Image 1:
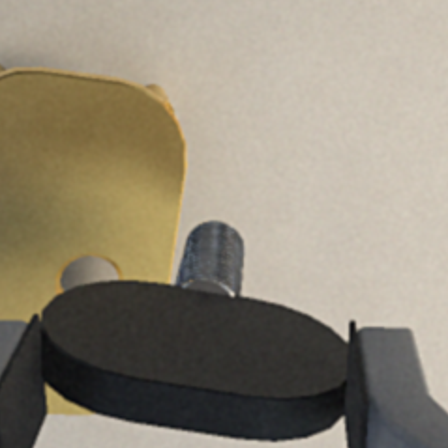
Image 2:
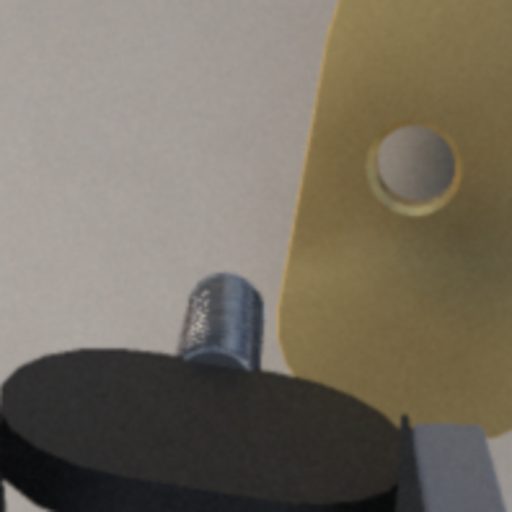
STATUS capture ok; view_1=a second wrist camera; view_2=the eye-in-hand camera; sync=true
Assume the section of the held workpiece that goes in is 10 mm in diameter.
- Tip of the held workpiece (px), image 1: (214, 247)
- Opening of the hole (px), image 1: (89, 285)
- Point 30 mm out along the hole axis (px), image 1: (97, 359)
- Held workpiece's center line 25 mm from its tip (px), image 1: (204, 311)
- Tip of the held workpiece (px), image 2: (226, 308)
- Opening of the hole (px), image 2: (413, 168)
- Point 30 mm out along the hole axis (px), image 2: (378, 234)
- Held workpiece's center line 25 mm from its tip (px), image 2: (213, 390)
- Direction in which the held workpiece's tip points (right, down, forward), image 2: [0.01, -0.43, 0.90]
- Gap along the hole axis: 21 mm
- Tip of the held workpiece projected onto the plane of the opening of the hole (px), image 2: (264, 258)
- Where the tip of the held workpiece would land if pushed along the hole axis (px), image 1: (197, 207)

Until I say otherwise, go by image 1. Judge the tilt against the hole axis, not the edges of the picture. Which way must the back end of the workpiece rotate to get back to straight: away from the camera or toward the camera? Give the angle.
Away from the camera, 2°

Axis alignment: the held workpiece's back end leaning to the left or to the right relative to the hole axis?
Left

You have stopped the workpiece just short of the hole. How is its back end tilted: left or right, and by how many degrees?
Left, 12°

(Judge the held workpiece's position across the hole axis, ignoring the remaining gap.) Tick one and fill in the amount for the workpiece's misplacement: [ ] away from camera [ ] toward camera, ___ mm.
Toward camera, 10 mm

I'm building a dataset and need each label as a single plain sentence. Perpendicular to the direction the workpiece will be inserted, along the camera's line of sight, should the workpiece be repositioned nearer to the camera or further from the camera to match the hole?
It should be repositioned further from the camera.

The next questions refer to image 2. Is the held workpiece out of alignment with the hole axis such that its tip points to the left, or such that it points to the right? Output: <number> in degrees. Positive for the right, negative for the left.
-12

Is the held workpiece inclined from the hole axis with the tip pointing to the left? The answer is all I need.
Yes
